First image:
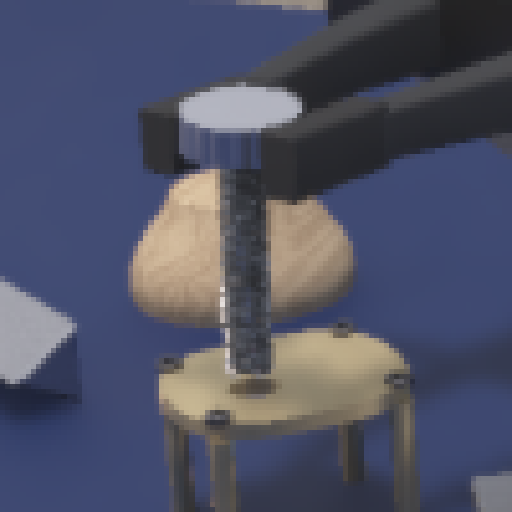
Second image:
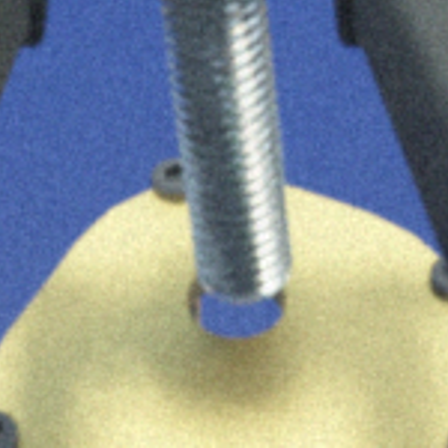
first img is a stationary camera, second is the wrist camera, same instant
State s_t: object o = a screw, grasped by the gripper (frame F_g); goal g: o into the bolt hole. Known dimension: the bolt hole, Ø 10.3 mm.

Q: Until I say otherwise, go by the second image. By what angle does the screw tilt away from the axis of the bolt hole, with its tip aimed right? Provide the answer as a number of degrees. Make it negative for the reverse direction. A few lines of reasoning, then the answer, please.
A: Tip at (244, 269)
30 mm back along its center line: (216, 25)
If it were straight, that would be at (249, 29)
The difference has a component of 33.7 px left
At about 10.81 px/mm, that's 33.7 / 10.81 = 3.1 mm
Its rear end leans asin(3.1 / 30) = 6° that way, so its tip points right
Answer: 6
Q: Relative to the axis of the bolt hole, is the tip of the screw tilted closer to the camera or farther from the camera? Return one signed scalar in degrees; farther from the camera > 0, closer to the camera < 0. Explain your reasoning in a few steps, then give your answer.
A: If it were straight, the screw would be seen about 45° from end-on
It's seen about 47° from end-on
Its rear end leans 47 - 45 = 2° farther from the camera, so its tip points closer to the camera
Answer: -2
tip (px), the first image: (249, 368)
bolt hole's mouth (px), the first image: (254, 387)
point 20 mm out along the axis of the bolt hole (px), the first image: (245, 294)
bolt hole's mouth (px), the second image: (236, 298)
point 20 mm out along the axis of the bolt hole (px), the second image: (238, 146)
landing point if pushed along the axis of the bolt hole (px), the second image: (244, 298)
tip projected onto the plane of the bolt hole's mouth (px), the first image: (251, 386)
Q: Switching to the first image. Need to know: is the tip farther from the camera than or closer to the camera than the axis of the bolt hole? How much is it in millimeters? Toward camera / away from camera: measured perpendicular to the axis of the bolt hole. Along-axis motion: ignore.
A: farther, 0.6 mm
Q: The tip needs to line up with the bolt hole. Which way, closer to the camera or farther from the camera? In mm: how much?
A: closer, 0.6 mm
